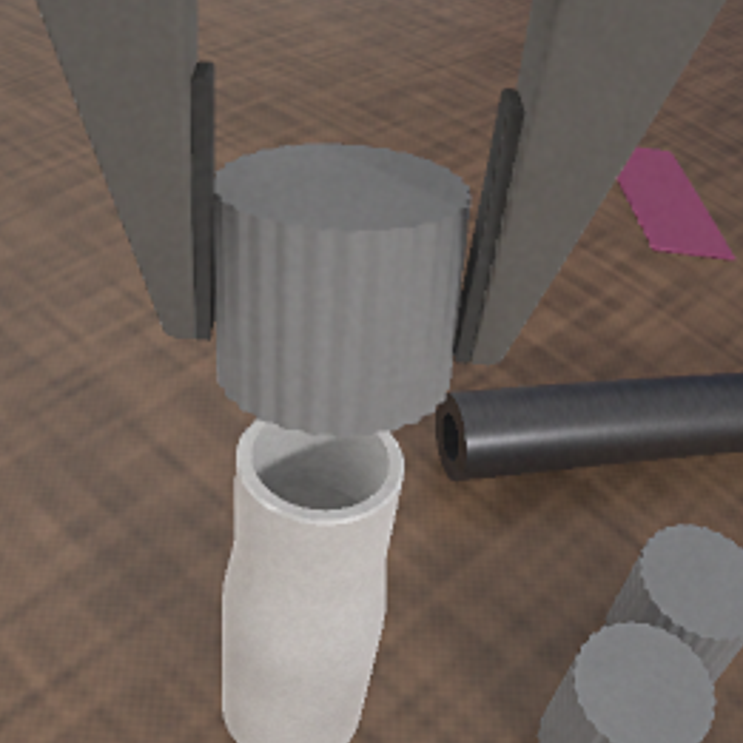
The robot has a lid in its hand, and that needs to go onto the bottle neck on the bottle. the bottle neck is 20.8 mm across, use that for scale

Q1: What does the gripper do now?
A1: Tilt the lid's upper end 3° right and 11° toward the camera, pivoting on its leading end. Move the lid 2.7 mm away from the camera. Then slide it straight on.
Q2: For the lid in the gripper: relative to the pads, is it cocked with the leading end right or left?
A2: right
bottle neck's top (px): (320, 456)
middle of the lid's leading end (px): (333, 370)
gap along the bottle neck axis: 16.8 mm
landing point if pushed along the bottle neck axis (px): (321, 473)
